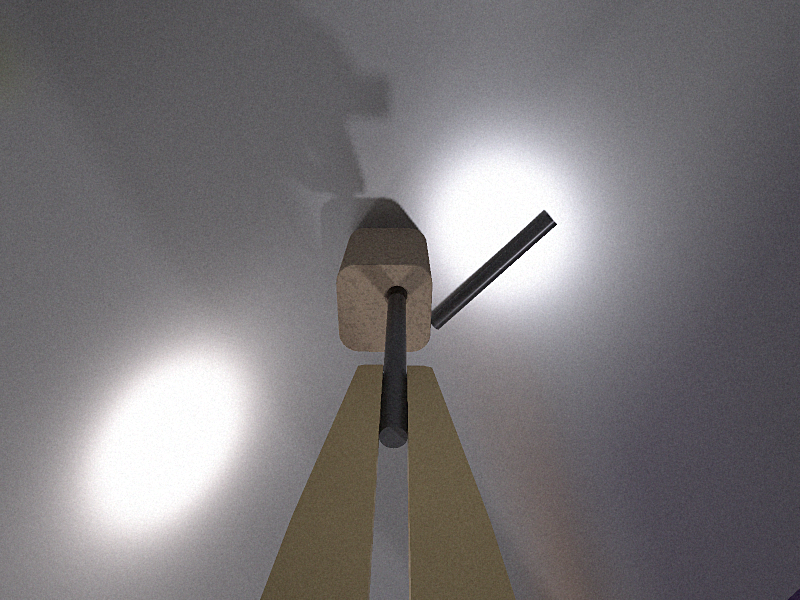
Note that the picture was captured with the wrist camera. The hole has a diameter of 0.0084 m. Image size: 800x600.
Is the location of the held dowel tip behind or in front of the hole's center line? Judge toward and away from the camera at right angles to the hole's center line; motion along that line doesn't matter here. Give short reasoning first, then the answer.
Tip at [396, 301], hole at [396, 296]
Gap along the axis ≈ 3.1 mm
Pushed straight in, it lands at [396, 297]
Its miss has a component of 1.7 px away from the viewer
Scale that way ≈ 2.29 px/mm
Offset = 1.7 / 2.29 = 0.7 mm
Answer: behind
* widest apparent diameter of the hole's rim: 21 px
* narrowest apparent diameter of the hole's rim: 19 px
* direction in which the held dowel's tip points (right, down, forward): [0.01, -0.44, 0.90]
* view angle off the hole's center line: 25°
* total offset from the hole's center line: 0.7 mm
